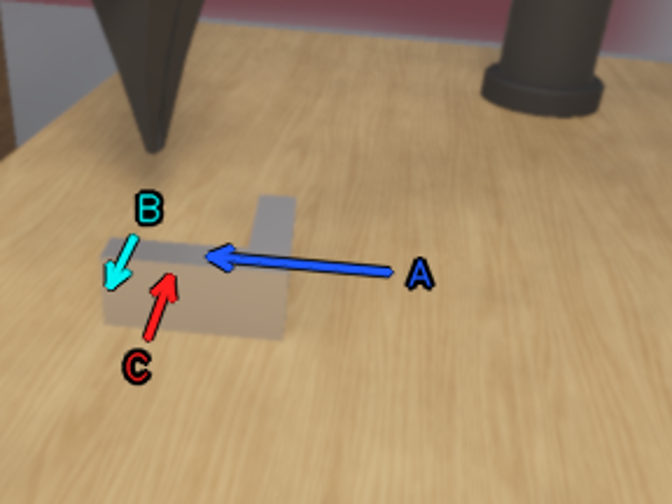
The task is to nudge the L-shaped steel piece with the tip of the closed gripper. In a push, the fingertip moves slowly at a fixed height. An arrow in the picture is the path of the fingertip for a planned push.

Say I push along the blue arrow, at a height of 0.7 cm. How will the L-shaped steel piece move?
It slides, and turns counterclockwise by about 40° (seen from above).
